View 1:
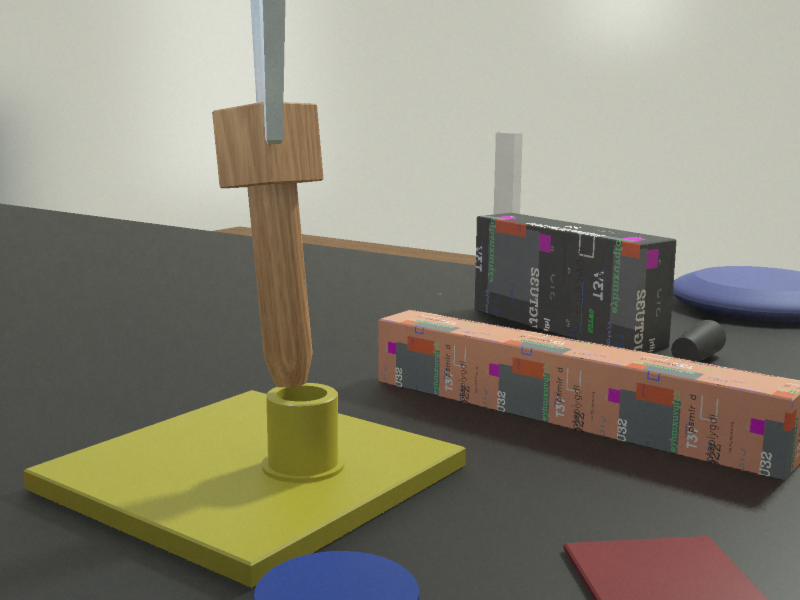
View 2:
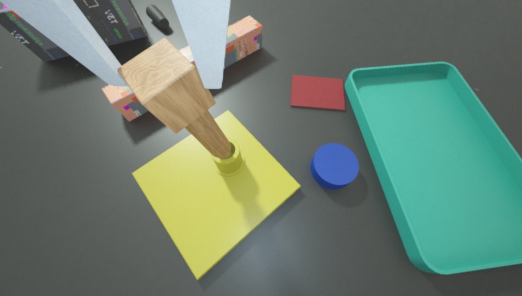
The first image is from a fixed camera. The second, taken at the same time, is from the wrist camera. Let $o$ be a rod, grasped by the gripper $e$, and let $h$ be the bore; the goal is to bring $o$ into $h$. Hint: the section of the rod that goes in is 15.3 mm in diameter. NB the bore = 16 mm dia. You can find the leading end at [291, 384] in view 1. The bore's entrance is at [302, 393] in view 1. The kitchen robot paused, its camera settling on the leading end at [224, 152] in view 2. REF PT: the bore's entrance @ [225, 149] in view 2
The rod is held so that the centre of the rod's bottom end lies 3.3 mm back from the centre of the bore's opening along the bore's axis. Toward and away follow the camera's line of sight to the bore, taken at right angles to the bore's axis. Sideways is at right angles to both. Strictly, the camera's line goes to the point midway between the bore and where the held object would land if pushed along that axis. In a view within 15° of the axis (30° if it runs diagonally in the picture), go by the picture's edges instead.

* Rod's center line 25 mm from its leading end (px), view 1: [283, 305]
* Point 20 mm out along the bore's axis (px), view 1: [301, 332]
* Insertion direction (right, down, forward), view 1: [0.00, 0.98, 0.22]
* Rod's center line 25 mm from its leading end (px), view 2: [212, 138]
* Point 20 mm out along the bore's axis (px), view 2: [220, 137]
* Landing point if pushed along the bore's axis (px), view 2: [224, 154]
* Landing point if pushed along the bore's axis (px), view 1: [291, 394]
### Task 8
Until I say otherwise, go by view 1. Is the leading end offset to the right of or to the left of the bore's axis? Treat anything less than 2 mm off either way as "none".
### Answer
Left
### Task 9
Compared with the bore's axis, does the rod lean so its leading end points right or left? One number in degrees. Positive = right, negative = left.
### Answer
4
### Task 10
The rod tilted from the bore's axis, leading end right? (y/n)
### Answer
Yes
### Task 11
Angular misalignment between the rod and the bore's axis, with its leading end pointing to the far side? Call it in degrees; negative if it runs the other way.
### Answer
-7
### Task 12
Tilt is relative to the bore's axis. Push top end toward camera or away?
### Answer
toward
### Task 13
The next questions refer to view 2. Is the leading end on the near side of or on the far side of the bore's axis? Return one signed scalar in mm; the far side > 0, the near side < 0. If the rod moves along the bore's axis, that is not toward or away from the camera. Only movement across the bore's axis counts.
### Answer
-3.3
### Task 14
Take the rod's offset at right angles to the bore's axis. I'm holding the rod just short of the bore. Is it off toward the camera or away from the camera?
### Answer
It's off toward the camera.
